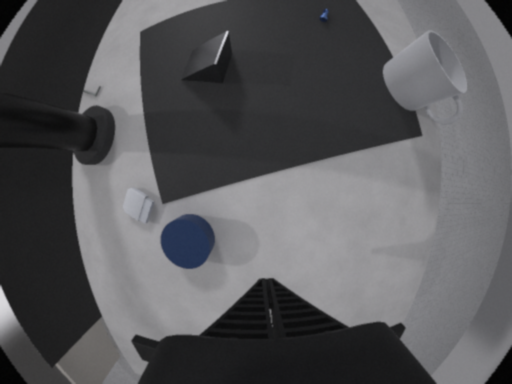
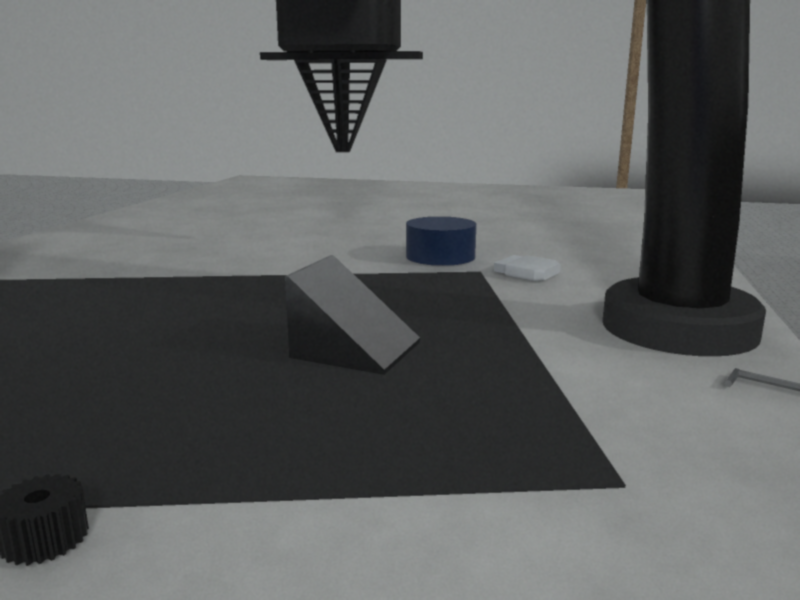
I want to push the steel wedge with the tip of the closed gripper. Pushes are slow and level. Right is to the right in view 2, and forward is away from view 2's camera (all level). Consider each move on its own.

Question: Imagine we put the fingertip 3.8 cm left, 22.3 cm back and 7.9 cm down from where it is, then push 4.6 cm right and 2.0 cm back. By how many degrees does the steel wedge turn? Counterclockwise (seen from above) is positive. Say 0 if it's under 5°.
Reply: 26

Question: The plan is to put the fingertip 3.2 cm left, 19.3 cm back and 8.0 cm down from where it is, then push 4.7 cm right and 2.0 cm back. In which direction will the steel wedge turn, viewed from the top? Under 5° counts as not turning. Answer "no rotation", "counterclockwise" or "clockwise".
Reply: clockwise

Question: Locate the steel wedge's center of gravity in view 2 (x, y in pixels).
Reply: (342, 321)
